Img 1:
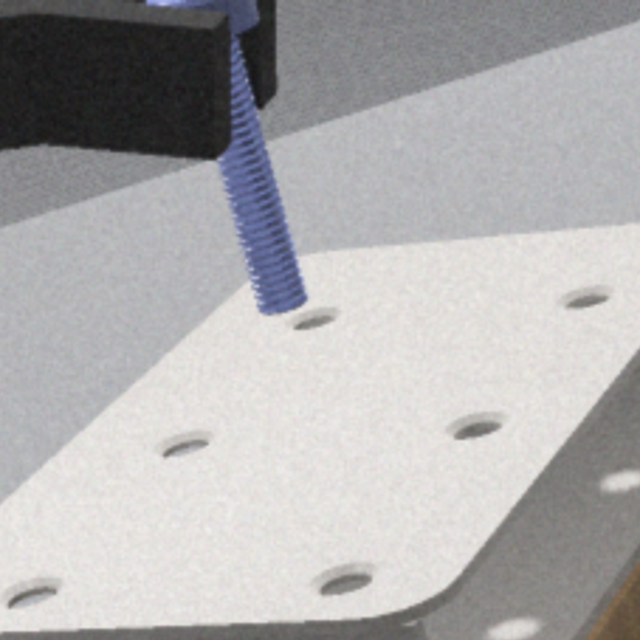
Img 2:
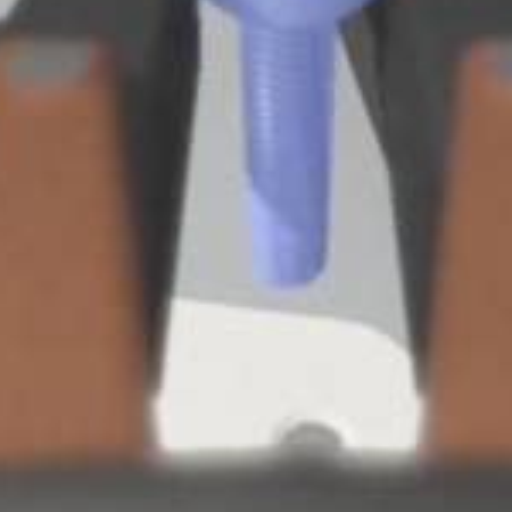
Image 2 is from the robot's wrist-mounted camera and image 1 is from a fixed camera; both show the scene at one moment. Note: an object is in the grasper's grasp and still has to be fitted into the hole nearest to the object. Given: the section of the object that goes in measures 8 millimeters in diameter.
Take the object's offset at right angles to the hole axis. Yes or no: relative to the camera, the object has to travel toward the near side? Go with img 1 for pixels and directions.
Yes
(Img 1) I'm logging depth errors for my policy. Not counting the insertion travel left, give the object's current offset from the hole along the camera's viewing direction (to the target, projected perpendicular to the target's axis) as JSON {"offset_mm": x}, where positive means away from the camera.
{"offset_mm": 2.6}
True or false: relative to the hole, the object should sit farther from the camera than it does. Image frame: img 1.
False
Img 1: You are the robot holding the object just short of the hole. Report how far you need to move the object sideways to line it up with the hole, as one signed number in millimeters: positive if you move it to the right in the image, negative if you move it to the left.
-2.3 mm
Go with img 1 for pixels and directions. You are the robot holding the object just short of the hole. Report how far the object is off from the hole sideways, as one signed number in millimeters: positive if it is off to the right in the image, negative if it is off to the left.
+2.3 mm
